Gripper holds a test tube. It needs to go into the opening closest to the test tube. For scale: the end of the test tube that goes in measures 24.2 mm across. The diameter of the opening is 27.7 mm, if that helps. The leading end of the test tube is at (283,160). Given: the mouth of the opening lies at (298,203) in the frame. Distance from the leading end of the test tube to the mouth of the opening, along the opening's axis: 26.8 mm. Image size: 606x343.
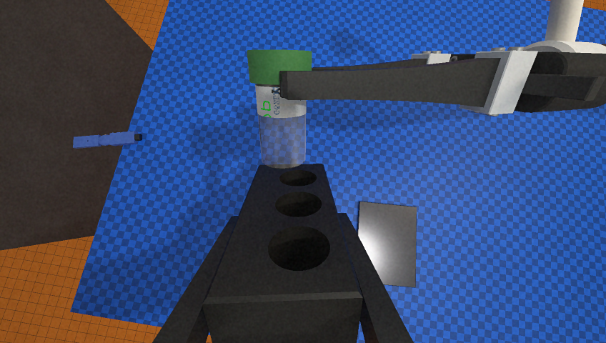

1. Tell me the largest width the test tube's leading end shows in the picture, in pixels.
39 px
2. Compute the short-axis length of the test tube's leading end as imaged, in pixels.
16 px
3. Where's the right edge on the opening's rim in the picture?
(321,202)
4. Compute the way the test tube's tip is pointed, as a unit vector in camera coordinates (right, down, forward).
[-0.01, 0.90, 0.43]
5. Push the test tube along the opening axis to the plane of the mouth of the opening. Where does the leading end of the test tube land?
(285,201)
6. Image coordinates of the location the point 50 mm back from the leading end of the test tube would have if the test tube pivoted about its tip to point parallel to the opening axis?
(279,60)
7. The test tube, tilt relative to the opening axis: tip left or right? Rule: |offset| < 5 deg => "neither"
neither
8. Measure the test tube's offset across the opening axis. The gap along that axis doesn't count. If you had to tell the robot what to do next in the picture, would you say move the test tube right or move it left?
I'd say move it right.
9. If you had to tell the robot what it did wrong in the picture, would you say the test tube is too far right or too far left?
I'd say it's too far left.
